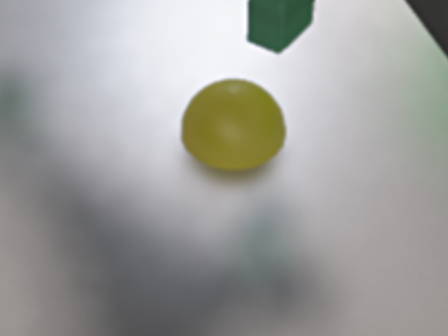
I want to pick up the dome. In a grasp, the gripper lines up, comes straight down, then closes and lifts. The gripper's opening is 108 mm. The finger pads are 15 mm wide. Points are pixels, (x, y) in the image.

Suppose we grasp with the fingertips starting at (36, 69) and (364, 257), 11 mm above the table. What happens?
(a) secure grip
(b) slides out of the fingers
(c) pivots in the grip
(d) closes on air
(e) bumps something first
d
